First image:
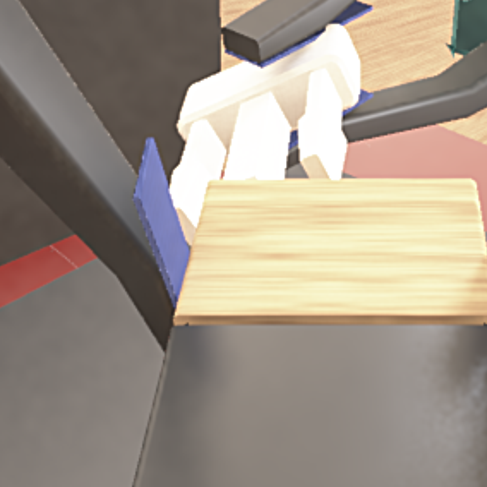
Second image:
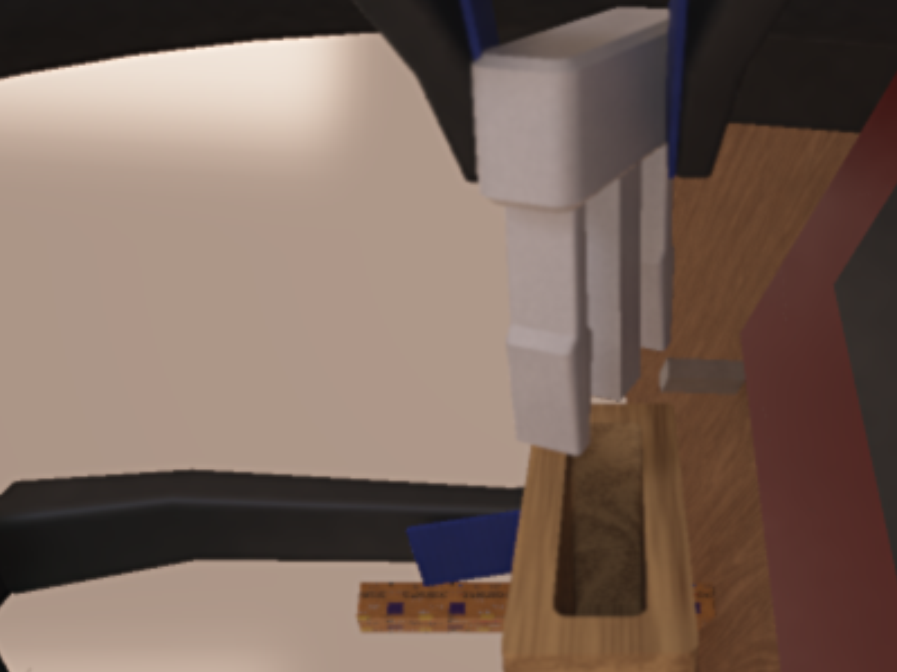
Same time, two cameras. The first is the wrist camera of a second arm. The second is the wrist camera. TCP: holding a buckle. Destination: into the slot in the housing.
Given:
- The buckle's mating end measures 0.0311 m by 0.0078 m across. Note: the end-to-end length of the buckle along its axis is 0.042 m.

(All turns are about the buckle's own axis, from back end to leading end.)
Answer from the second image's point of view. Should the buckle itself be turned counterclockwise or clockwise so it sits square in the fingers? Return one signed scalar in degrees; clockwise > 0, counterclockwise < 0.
-23
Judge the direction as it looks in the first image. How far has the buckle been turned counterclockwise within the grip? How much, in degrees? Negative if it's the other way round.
23
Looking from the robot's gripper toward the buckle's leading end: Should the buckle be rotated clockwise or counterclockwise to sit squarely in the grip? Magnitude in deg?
23 degrees counterclockwise
